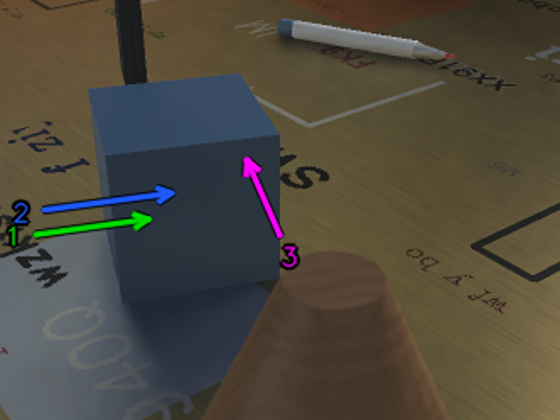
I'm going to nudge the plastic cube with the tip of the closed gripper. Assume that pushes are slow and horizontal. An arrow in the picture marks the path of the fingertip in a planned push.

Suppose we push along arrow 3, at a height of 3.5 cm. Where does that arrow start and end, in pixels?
From (279, 235) to (247, 160)

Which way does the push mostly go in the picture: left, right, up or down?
up

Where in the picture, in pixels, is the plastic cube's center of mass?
(183, 183)

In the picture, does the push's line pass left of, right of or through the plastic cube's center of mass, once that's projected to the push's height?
Right of it

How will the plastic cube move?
It slides, and turns counterclockwise by about 20° (seen from above).
